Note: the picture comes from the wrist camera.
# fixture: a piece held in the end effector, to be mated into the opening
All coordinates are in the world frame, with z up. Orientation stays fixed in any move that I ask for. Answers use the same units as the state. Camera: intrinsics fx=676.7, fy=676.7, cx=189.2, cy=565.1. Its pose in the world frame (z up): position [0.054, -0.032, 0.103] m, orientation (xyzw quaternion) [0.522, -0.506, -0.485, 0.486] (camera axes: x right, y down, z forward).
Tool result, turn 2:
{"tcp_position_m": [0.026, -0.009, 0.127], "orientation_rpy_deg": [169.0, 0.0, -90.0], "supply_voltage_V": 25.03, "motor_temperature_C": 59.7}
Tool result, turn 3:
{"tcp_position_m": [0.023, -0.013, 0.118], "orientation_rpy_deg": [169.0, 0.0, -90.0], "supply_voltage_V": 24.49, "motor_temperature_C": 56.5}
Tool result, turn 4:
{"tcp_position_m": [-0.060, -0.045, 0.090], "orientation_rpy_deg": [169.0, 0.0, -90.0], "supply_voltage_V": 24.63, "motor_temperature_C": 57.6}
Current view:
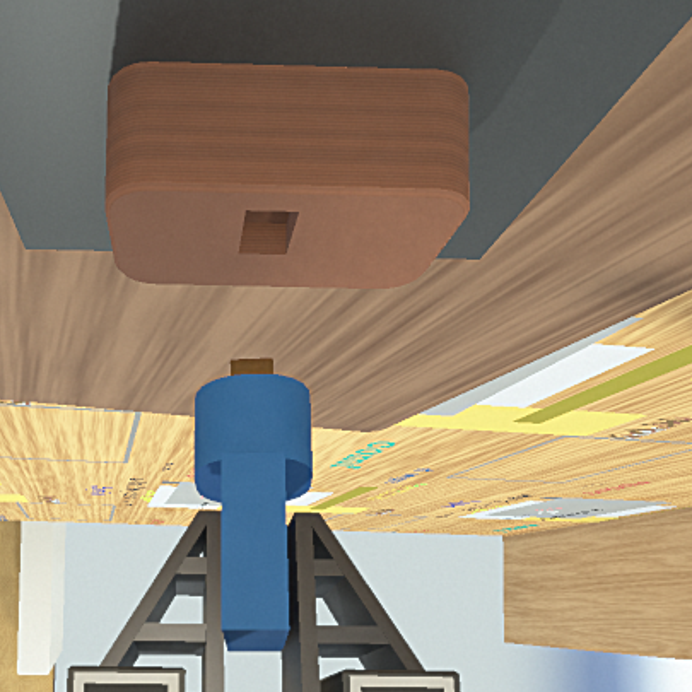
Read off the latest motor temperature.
57.6 C
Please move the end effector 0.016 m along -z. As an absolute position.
[-0.060, -0.045, 0.074]
